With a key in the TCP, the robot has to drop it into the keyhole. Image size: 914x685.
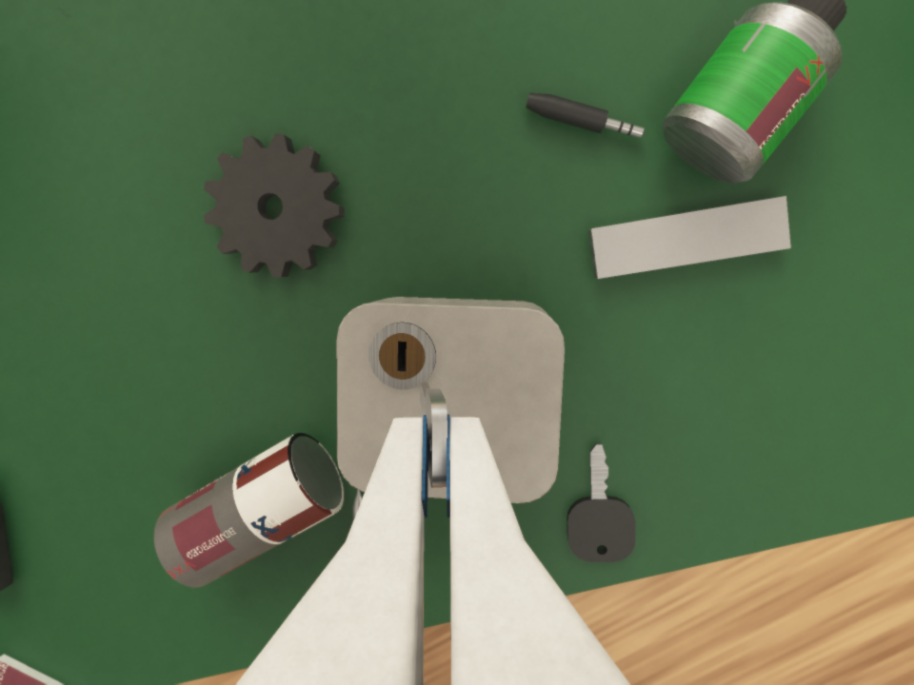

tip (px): [423, 396]
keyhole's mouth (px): [401, 356]
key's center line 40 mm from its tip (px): [435, 435]
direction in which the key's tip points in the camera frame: [-0.13, -0.12, 0.99]
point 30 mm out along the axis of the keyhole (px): [380, 374]
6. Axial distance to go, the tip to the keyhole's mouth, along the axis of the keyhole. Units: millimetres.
Can't tell exactly from nearly end-on: about 9 to 28 mm. A look from the side would help.
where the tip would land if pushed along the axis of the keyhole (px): [431, 383]
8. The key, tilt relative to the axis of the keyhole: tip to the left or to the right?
left
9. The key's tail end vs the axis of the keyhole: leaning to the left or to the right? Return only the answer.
right
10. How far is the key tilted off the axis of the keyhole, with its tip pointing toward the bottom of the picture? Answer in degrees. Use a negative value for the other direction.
1
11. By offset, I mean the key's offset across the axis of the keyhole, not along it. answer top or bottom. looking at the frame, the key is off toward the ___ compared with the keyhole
bottom
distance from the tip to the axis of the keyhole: 12.7 mm
